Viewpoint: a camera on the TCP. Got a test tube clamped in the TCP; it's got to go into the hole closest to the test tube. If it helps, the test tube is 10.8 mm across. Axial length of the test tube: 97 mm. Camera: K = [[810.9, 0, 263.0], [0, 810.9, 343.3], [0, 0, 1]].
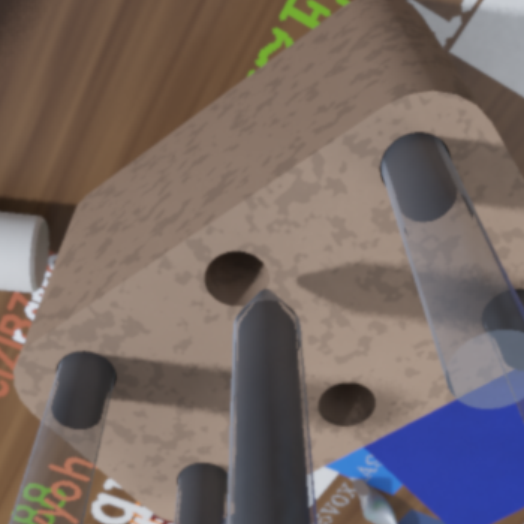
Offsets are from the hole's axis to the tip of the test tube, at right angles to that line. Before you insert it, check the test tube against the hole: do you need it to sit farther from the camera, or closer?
Farther
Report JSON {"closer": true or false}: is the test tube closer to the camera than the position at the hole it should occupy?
{"closer": true}
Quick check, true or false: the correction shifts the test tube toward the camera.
False
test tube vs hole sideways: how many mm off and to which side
5.1 mm, right
